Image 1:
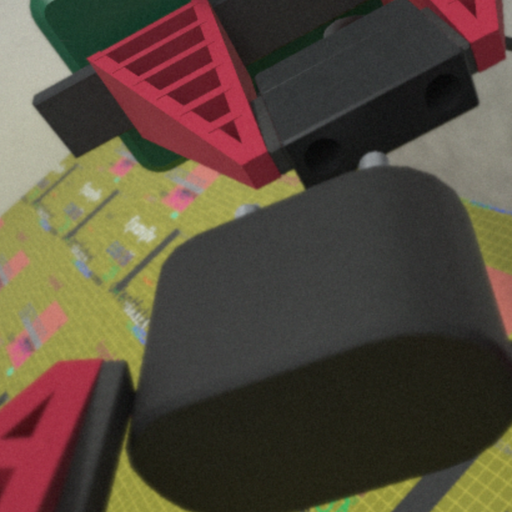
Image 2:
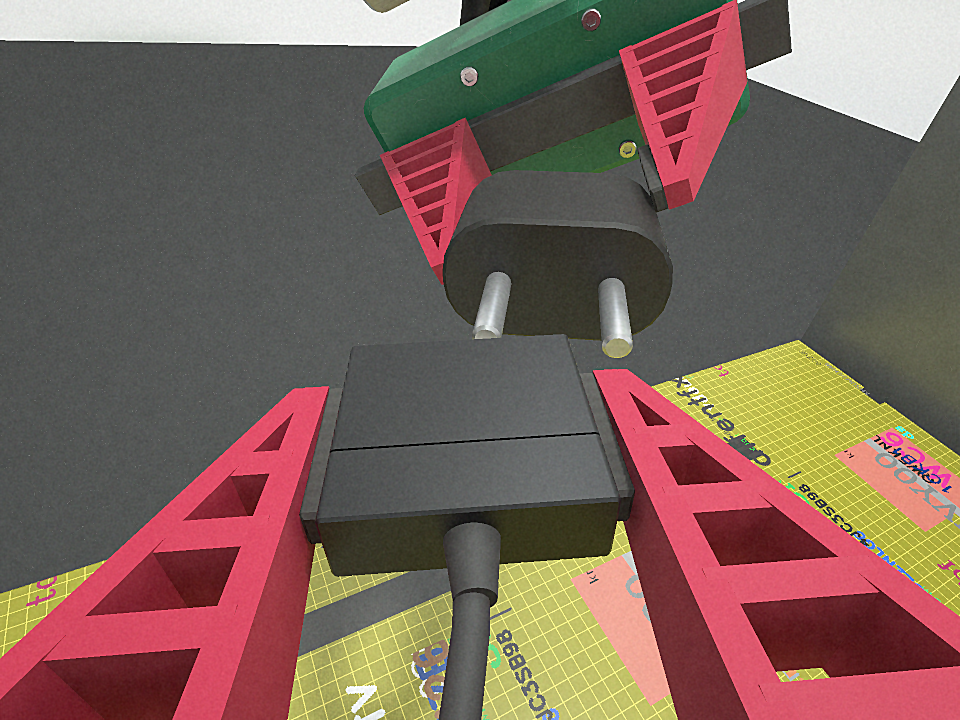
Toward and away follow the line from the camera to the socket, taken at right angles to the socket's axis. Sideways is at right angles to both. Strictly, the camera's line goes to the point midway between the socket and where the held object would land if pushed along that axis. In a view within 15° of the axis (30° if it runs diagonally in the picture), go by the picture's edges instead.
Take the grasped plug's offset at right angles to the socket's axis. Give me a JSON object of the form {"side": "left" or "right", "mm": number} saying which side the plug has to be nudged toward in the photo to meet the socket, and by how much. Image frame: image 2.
{"side": "left", "mm": 12.9}
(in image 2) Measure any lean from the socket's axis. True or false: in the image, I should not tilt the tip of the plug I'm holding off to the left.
True
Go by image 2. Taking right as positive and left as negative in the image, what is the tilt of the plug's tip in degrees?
-11.2°
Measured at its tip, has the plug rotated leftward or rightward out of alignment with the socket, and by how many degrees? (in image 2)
Leftward, 11.2°
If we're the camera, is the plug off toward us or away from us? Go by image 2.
away from us
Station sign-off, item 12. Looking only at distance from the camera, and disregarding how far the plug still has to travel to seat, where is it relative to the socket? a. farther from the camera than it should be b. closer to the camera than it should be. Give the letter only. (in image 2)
a
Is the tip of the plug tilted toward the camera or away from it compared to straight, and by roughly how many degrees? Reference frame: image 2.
Toward the camera, 2.3°
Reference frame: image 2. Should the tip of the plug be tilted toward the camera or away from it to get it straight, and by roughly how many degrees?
Away from the camera, 2.3°
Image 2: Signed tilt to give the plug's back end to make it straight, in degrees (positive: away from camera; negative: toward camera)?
-2.3°
